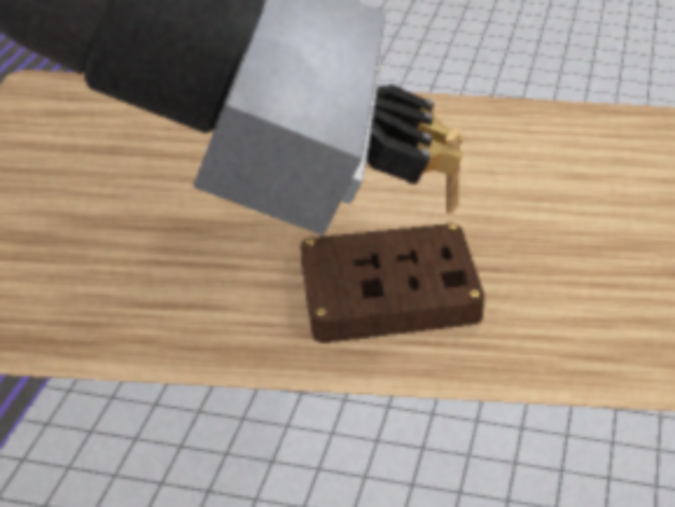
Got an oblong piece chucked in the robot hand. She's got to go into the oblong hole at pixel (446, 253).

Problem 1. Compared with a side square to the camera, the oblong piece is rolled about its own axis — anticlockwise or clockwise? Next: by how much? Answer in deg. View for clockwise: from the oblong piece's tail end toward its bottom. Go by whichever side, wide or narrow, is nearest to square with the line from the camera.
Hard to tell from this view: probably between 33° clockwise and 10° anticlockwise. A closer look or another angle would help.
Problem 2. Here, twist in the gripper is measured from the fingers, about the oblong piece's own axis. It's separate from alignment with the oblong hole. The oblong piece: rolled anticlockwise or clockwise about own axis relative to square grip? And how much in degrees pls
Unclear from this view: probably between 61° clockwise and 18° clockwise. I'd look again from closer, or from another side.
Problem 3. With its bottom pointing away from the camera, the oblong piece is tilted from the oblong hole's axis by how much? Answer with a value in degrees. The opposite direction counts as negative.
2
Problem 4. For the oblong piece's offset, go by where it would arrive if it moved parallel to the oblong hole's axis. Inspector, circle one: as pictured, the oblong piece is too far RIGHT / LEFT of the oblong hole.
Right
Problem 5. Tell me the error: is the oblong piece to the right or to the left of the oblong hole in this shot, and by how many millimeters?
To the right, 2.5 millimeters
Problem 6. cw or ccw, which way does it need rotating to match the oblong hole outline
ccw
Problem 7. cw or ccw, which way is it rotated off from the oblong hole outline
cw
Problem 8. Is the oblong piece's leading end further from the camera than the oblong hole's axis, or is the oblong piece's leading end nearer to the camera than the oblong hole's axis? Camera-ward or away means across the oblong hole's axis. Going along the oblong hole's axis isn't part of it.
Further
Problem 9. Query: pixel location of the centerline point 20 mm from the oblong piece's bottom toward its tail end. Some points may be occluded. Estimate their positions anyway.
[452, 178]
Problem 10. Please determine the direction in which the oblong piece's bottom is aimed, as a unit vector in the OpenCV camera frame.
[-0.04, 0.78, 0.62]
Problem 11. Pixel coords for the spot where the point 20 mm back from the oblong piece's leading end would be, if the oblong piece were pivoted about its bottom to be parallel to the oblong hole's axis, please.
[453, 177]
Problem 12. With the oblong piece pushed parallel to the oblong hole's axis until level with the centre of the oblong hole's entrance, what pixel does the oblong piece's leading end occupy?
[451, 238]
